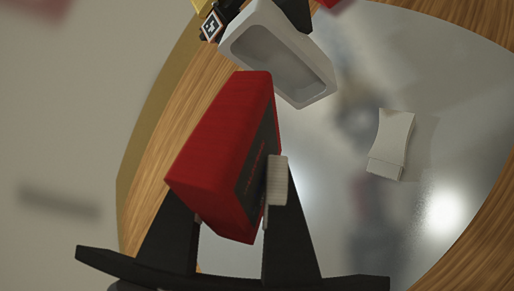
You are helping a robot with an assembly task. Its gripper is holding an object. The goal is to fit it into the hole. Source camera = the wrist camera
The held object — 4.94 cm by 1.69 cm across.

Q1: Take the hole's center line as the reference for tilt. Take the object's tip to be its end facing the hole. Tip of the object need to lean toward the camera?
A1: Yes

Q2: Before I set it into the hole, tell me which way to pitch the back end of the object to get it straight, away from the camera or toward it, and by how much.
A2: Away from the camera by 9°

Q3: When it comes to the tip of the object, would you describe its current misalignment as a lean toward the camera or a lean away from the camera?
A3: Away

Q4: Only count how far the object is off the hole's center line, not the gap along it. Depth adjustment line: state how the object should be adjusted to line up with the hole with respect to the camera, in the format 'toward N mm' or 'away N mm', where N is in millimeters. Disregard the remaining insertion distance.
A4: toward 9.0 mm

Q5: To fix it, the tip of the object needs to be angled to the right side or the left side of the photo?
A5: It needs to be angled to the left side.

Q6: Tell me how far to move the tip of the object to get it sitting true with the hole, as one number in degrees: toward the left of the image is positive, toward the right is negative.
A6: 10°

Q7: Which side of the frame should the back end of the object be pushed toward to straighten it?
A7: Right

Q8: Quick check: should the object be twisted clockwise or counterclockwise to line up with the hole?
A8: counterclockwise

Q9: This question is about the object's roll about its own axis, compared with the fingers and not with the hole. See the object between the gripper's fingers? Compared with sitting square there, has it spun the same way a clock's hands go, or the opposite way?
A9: It has spun the opposite way to a clock's hands, by 13°.

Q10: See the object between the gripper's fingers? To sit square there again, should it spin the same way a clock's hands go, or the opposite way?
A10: It should spin the same way as a clock's hands, by 13°.

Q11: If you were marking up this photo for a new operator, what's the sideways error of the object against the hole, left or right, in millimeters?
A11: Left, 8.4 mm

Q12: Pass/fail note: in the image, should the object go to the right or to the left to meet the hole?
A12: To the right
